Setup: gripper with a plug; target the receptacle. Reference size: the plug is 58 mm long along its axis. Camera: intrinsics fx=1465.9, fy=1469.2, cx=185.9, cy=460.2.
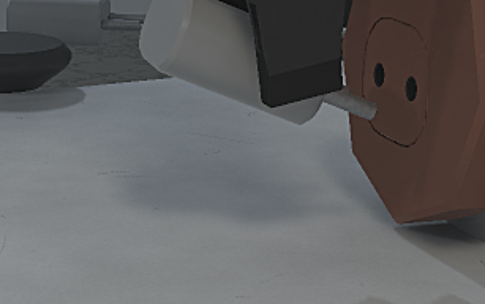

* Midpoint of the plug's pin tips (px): (360, 103)
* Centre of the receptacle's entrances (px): (394, 81)
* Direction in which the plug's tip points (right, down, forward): [0.89, 0.24, 0.40]
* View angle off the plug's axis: 65 degrees
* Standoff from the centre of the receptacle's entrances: 0.0117 m
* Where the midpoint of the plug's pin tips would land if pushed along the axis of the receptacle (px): (400, 101)
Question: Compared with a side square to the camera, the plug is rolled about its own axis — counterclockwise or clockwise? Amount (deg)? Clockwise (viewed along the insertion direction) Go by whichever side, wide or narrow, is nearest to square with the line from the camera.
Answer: Clockwise, 5 degrees
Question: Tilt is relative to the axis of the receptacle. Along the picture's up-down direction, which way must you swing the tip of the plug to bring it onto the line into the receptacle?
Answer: Upward
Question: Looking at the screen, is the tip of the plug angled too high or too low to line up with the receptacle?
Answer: Too low
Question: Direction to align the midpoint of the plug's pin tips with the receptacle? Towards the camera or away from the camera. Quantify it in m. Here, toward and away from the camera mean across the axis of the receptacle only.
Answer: Away, 0.0031 m
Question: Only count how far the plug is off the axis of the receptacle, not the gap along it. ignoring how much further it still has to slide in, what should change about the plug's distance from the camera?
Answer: make it farther
